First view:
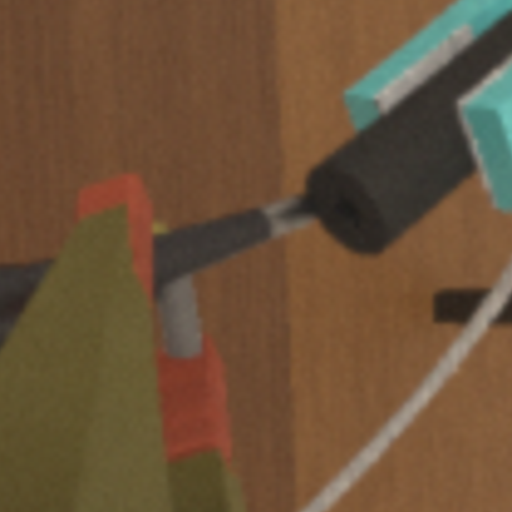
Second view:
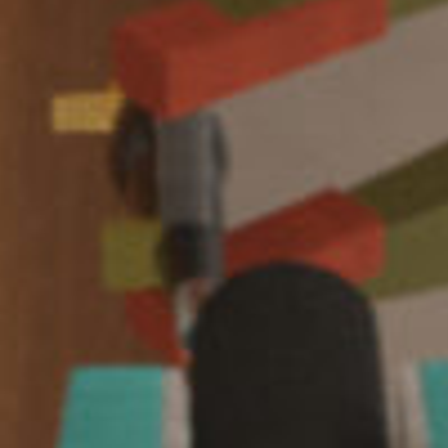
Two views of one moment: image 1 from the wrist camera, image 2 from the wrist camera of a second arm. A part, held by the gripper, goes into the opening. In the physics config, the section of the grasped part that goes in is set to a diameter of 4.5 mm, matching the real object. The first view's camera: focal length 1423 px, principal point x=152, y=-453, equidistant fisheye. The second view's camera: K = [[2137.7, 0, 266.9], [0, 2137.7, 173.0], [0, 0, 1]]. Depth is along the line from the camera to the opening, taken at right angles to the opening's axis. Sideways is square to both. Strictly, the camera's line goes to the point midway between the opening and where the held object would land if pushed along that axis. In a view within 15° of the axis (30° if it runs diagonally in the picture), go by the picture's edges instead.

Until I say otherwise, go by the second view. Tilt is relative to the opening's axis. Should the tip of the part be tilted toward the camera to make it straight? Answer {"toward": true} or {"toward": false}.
{"toward": false}
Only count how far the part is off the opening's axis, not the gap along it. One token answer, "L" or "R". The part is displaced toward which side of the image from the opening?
L
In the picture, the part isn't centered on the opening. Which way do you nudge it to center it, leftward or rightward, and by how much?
Rightward, 6.1 mm
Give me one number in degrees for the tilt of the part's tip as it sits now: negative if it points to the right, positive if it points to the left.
-5°
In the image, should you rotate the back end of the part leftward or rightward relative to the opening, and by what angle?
Rightward, 5°
